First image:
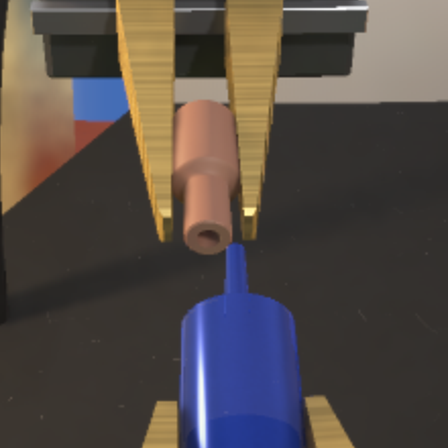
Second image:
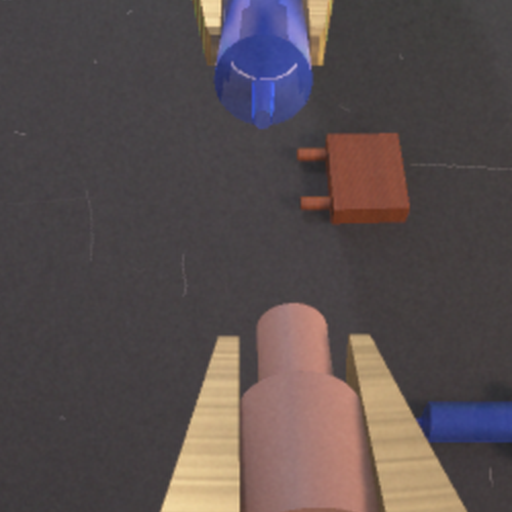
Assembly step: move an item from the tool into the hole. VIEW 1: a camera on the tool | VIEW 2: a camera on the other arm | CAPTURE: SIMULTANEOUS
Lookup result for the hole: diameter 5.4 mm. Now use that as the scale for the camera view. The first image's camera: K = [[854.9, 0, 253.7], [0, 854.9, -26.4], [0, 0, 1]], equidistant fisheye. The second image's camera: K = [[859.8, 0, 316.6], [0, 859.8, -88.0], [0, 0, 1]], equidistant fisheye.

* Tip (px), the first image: (235, 249)
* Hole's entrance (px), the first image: (208, 238)
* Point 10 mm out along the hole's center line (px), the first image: (209, 271)
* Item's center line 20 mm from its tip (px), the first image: (238, 338)
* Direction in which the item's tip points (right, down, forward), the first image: [-0.04, -0.48, 0.88]
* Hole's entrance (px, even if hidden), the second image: (291, 327)
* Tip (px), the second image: (262, 119)
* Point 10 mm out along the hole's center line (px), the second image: (288, 288)
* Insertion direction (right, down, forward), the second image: [0.08, 0.23, -0.97]
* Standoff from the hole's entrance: 26.9 mm
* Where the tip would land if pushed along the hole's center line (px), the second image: (266, 205)
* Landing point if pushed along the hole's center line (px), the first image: (228, 157)
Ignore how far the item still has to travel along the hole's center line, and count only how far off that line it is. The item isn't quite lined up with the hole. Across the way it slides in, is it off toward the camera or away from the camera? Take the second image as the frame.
toward
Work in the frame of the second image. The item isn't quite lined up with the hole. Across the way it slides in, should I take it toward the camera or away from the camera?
away
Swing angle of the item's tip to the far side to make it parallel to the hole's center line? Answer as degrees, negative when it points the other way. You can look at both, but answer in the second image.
+3
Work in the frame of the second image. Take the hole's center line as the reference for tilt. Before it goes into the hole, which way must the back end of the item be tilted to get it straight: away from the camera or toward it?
The back end must be tilted 3° toward the camera.
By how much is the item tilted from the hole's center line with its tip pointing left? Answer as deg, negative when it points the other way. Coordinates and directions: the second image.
+1
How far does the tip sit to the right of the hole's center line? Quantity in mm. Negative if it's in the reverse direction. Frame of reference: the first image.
+5.1
